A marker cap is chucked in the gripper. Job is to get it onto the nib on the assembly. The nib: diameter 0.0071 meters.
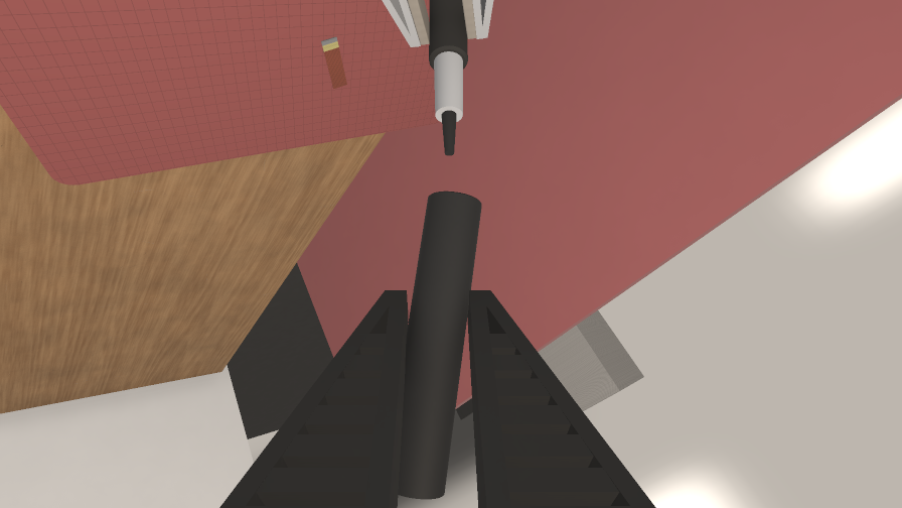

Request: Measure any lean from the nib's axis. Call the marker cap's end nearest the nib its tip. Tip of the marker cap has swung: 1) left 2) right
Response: 2

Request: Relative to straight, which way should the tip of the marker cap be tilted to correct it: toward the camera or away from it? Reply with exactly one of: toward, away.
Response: away

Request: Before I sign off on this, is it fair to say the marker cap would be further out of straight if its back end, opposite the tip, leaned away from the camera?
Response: Yes

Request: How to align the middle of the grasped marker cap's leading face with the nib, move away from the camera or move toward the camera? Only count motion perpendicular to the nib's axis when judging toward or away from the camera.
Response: toward

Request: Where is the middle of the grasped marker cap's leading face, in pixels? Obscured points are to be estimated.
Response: [455, 200]

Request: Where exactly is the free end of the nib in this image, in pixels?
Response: [449, 153]

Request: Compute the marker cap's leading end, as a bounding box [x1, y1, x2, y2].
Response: [428, 190, 482, 209]

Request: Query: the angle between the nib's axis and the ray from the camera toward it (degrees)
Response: 57.5°

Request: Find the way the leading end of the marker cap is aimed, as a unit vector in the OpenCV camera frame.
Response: [0.14, -0.97, 0.21]

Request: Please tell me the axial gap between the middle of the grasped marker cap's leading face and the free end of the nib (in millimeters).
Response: 11.5 mm

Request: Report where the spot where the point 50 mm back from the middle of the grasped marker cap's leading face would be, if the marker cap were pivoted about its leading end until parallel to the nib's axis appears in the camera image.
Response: [458, 452]

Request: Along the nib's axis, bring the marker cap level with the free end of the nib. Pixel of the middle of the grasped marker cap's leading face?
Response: [454, 155]

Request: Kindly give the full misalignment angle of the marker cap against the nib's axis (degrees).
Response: 11.5°
